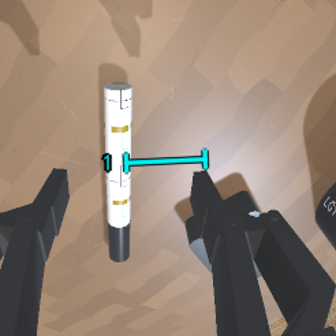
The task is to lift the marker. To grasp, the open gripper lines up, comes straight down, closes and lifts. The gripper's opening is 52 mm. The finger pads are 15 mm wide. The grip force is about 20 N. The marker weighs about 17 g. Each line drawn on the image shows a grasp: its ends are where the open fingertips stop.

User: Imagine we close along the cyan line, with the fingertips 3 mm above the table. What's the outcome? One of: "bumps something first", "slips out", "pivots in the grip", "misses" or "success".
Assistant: bumps something first
